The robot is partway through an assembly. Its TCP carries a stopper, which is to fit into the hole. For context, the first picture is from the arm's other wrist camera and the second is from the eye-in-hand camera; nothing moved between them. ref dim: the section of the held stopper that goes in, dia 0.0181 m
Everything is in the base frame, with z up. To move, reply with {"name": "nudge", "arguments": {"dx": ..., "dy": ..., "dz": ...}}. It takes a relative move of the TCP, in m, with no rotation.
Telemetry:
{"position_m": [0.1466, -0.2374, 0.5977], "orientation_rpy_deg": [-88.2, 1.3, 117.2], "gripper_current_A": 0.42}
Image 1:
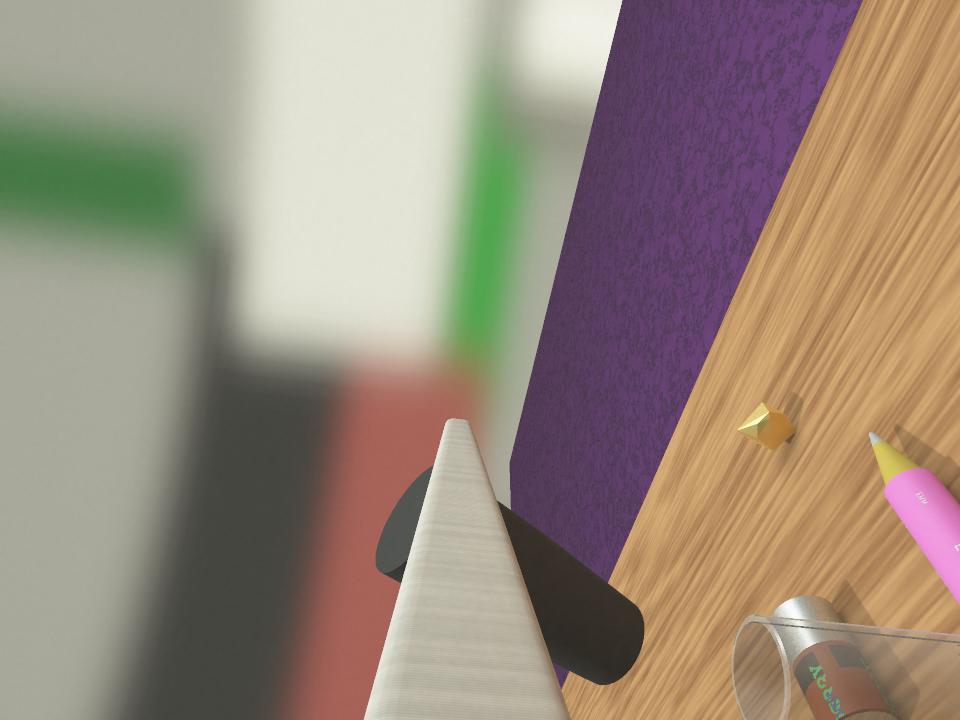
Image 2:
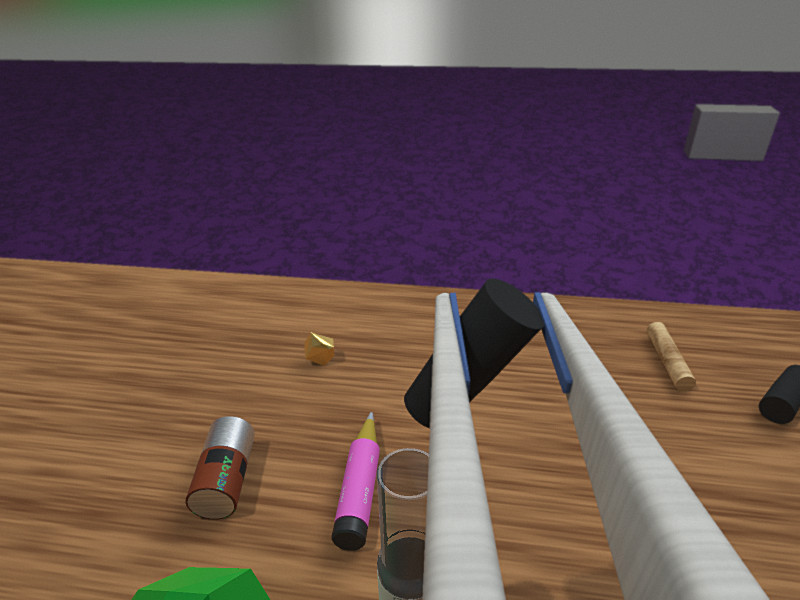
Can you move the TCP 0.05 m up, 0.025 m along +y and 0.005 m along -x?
{"name": "nudge", "arguments": {"dx": -0.0050, "dy": 0.0250, "dz": 0.0500}}
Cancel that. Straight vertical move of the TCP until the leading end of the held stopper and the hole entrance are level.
{"name": "nudge", "arguments": {"dx": 0.0000, "dy": 0.0000, "dz": -0.0286}}
